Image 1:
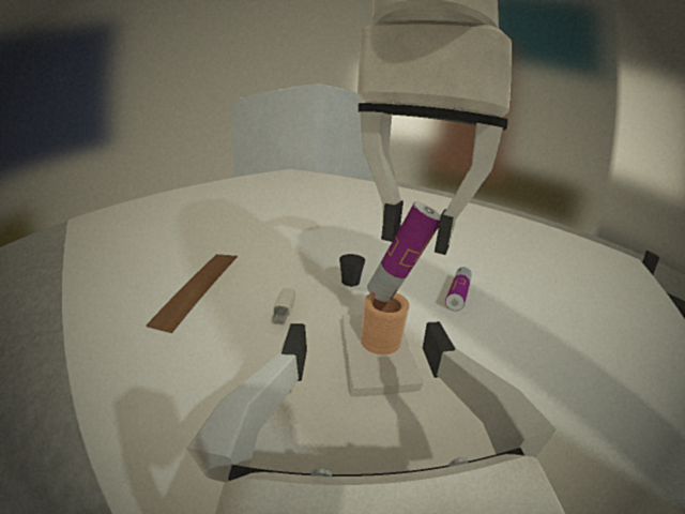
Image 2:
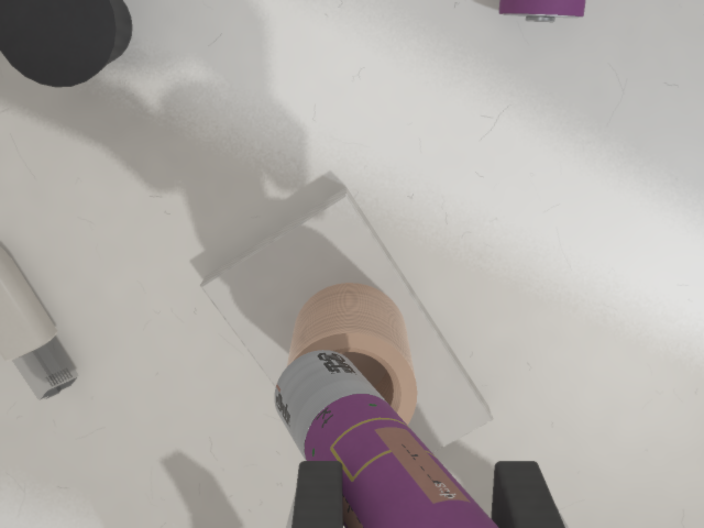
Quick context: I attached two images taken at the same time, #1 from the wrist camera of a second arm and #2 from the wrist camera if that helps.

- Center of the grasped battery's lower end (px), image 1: x=379, y=291
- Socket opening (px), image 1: x=387, y=302
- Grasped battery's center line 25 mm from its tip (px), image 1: x=395, y=266
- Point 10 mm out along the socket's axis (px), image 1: x=389, y=290
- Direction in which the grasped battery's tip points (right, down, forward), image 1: [-0.36, 0.76, 0.55]
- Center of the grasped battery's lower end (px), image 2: x=317, y=390
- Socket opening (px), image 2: x=349, y=395
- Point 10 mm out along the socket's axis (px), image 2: x=349, y=415
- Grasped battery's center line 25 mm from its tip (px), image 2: x=355, y=443
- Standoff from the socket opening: 0.48 cm
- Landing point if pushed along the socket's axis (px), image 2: x=317, y=381
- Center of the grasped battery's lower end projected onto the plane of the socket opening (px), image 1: x=379, y=296
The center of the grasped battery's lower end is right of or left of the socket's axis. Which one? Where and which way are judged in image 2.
Left
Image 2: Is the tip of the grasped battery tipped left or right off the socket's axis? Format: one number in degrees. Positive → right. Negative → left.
-21
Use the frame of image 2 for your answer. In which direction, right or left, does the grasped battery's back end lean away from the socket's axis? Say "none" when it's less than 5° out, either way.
Right
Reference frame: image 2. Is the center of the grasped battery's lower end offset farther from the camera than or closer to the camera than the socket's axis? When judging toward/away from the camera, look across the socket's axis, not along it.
Closer
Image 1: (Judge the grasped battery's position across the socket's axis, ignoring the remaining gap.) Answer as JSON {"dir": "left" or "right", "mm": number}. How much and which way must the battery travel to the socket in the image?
{"dir": "right", "mm": 6.4}
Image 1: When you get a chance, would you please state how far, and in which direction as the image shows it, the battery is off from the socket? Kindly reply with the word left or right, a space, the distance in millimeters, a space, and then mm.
left 6.4 mm
